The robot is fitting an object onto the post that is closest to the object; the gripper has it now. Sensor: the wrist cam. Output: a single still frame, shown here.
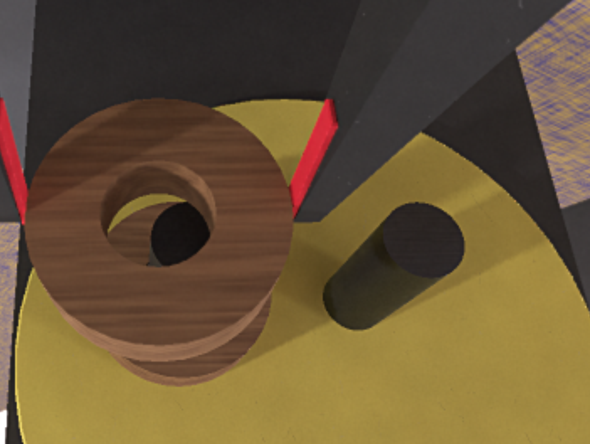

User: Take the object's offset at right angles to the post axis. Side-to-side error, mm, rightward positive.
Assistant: -8 mm

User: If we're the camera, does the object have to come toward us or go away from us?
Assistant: away from us

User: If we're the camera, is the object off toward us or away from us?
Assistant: toward us

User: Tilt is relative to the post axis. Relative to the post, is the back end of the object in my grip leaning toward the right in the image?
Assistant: No
